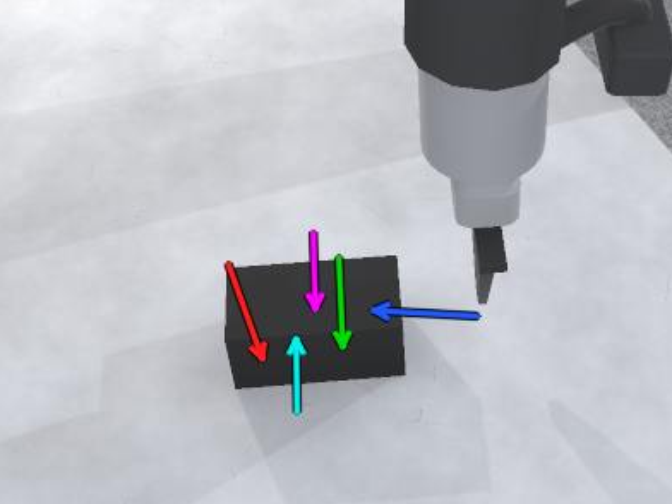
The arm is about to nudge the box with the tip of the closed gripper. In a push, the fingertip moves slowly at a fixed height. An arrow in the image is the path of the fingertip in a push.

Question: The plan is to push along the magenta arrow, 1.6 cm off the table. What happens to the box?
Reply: It slides along with almost no turn.

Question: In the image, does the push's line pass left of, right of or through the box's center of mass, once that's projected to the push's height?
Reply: Through it

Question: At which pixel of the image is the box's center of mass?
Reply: (316, 321)

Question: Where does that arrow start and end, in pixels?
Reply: From (313, 232) to (315, 308)
